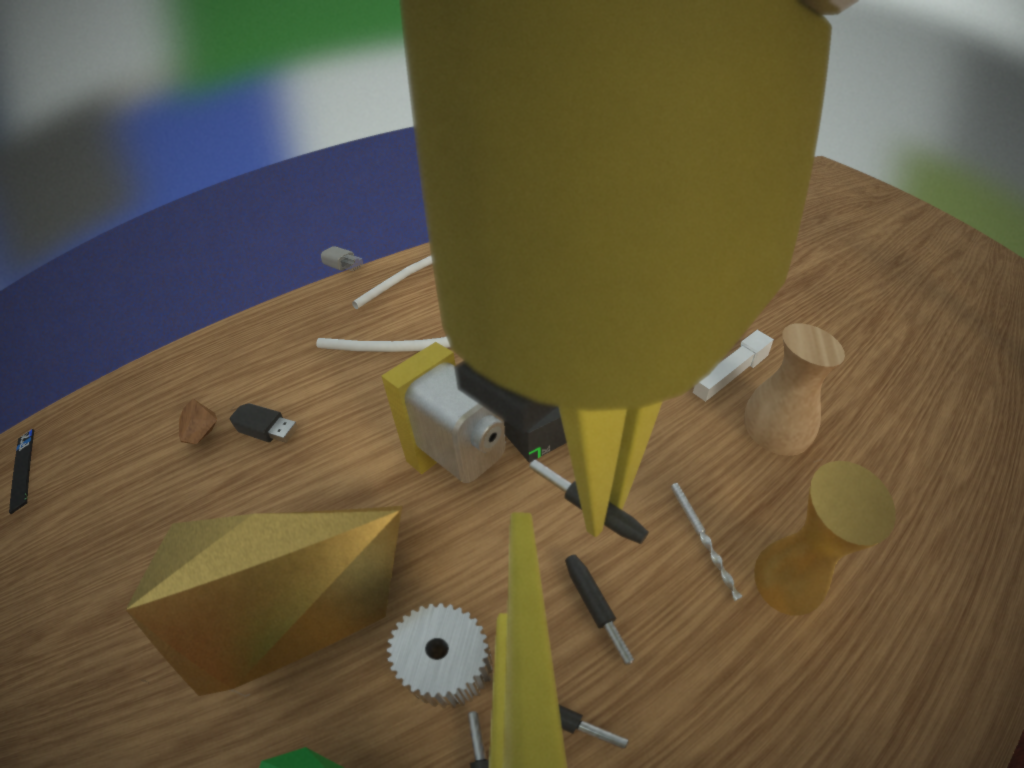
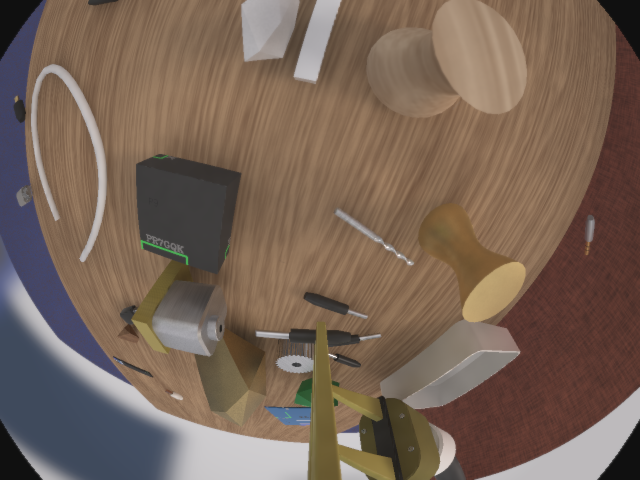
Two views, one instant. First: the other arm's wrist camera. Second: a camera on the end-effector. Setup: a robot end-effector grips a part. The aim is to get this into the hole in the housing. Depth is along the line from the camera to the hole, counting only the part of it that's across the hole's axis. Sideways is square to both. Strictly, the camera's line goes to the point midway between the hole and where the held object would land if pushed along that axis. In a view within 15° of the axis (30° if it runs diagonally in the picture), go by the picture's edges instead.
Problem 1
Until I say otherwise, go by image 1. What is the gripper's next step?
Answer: It's lined up and straight, so push it straight in.
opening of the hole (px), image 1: [492, 437]
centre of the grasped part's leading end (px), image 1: [532, 463]
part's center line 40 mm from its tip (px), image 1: [623, 524]
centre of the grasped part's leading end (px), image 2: [255, 332]
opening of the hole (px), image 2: [220, 328]
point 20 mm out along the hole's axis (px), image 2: [256, 332]
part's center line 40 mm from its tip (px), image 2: [333, 336]
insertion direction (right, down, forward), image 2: [-1.00, -0.05, -0.05]
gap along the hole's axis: 19.7 mm
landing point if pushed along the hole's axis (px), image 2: [220, 328]
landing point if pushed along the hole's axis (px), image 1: [492, 437]
